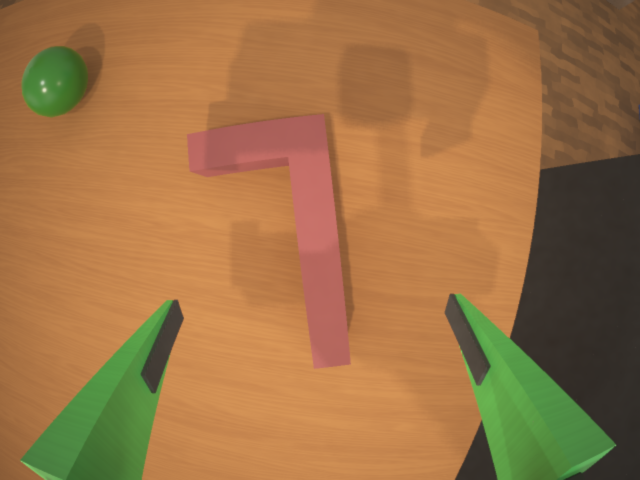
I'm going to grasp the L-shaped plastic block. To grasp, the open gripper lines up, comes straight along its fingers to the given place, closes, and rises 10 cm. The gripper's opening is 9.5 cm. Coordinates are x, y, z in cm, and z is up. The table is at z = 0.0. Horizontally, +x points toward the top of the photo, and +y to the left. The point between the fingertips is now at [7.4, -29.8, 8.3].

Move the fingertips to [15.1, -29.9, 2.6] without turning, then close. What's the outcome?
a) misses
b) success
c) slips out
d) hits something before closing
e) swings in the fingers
d

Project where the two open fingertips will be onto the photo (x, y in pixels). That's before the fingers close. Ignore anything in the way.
[223, 130] and [405, 127]

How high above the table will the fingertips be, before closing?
2.6 cm
